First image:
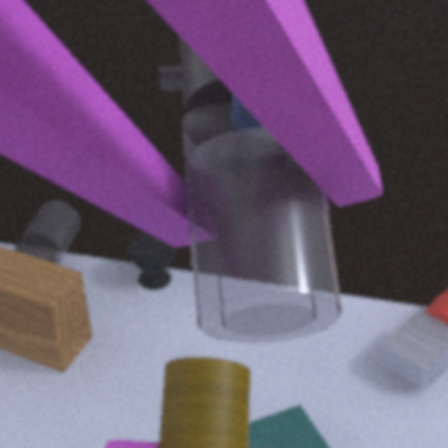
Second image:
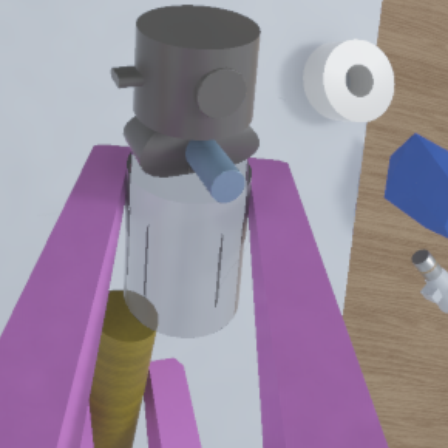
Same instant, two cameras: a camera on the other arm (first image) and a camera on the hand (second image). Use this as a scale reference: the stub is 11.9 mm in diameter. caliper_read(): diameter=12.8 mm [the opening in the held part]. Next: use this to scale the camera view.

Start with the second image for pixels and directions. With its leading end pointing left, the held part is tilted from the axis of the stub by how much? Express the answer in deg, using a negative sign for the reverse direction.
-7
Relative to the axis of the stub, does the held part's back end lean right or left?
Left
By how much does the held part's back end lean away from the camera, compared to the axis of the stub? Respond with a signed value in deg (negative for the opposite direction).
-2
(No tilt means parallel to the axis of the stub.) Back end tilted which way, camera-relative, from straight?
Toward the camera.
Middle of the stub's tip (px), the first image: [207, 369]
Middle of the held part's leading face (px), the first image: [268, 320]
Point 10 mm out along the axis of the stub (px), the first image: [211, 301]
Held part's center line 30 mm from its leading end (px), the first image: [248, 135]
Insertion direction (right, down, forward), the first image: [-0.09, 0.91, -0.41]
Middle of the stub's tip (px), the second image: [125, 314]
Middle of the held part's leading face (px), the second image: [180, 293]
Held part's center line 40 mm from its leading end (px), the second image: [194, 79]
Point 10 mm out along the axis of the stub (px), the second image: [134, 266]
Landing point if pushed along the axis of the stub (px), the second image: [174, 323]
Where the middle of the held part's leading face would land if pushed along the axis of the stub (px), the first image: [267, 366]
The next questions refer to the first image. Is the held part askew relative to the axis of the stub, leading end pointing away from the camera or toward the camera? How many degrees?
Toward, 1°
